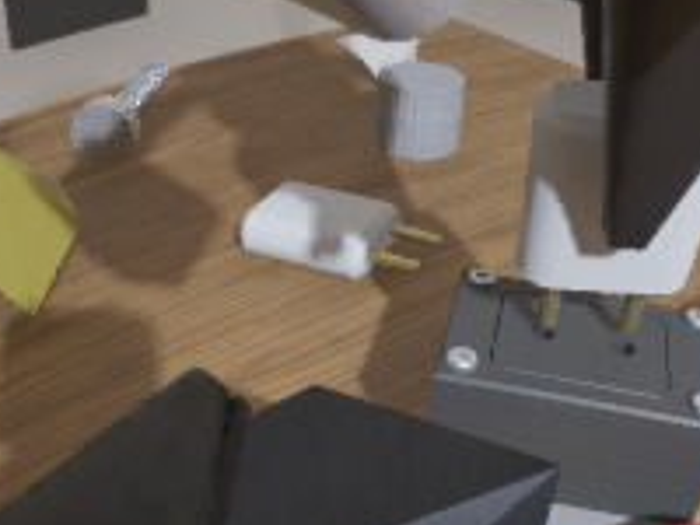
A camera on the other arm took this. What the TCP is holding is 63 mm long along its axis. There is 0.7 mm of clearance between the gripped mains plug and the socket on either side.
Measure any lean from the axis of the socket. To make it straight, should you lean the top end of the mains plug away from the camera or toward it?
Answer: away
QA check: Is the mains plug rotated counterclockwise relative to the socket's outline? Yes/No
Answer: Yes
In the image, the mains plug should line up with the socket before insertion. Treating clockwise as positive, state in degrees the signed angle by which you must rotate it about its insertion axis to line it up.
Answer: +10°
